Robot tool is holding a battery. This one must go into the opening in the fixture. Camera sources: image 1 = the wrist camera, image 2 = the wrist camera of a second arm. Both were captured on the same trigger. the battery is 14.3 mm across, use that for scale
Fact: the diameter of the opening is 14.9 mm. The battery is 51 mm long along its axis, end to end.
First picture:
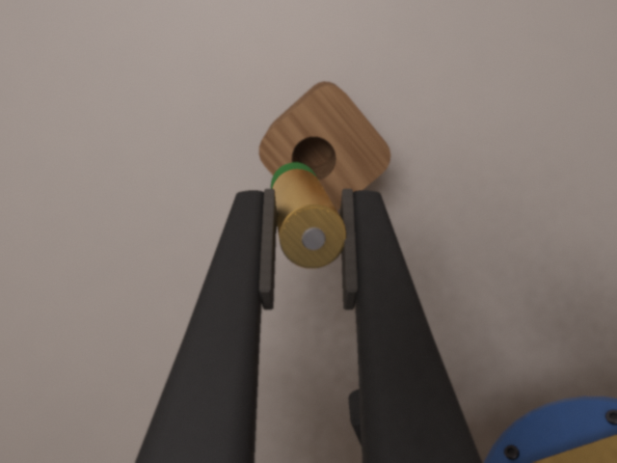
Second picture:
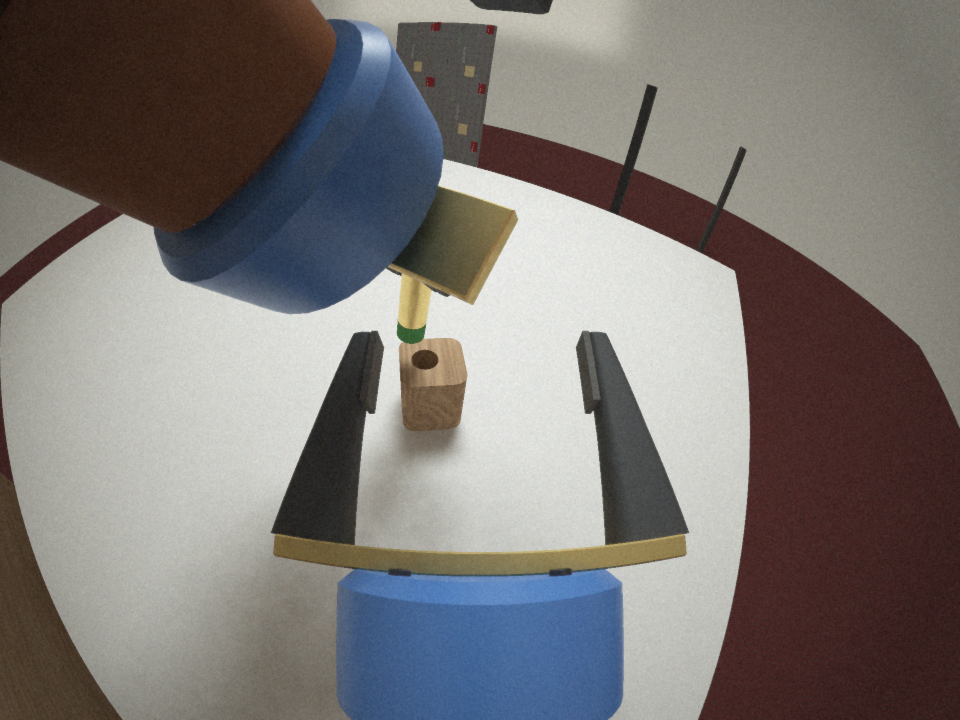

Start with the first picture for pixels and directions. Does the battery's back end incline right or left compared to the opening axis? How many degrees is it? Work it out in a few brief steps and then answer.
Tip at (294, 185)
50 mm back along its center line: (313, 237)
If it were straight, that would be at (288, 239)
The difference has a component of 25.0 px right
At about 4.77 px/mm, that's 25.0 / 4.77 = 5.2 mm
Its back end leans asin(5.2 / 50) = 6° that way, so its tip points left
=> Right, 6 degrees
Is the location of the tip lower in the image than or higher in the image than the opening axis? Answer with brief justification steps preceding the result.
Tip at (294, 185), opening at (313, 158)
Gap along the axis ≈ 19.1 mm
Pushed straight in, it lands at (295, 173)
Its miss has a component of 14.1 px down in the image
Scale that way ≈ 2.98 px/mm
Offset = 14.1 / 2.98 = 4.7 mm
=> Lower
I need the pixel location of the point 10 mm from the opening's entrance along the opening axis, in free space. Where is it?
(314, 164)
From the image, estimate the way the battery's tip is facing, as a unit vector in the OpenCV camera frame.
[-0.10, -0.30, 0.95]
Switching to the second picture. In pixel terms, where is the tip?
(410, 333)
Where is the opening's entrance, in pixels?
(424, 359)
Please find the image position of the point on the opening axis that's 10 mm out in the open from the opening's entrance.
(425, 346)
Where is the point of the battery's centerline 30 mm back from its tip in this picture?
(416, 288)
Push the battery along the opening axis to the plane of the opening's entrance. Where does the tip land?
(410, 359)
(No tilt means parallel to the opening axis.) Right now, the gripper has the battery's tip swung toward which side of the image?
Left
